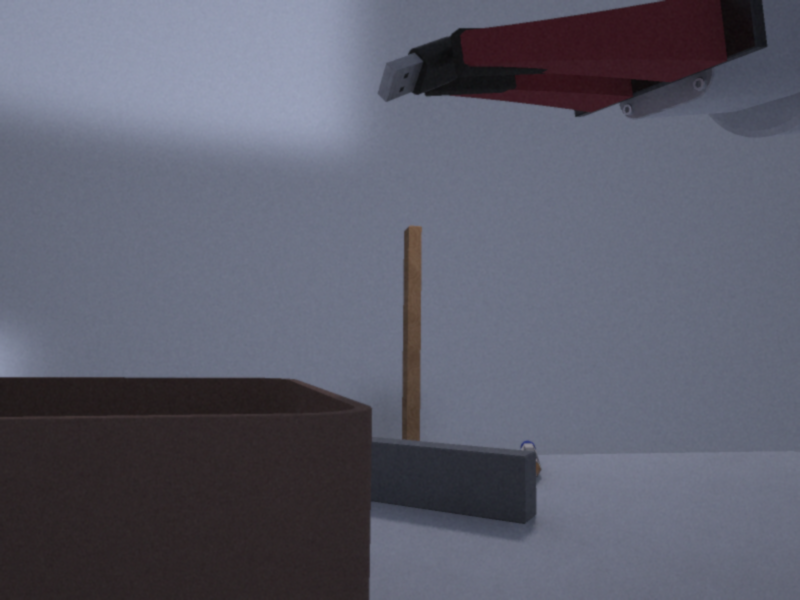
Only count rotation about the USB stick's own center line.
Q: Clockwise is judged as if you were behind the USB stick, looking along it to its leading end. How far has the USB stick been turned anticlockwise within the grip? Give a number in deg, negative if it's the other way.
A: -31.1
